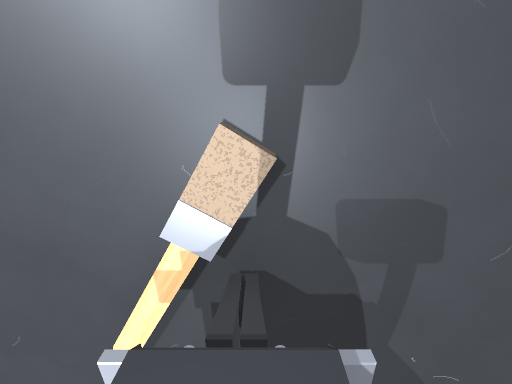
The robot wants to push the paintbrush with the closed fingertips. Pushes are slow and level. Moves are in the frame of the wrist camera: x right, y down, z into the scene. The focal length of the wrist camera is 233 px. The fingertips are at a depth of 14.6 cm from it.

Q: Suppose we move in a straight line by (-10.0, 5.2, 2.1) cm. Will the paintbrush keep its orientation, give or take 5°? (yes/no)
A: no

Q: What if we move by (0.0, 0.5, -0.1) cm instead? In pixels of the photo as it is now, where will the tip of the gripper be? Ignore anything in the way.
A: (244, 290)

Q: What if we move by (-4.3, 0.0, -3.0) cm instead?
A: (155, 303)
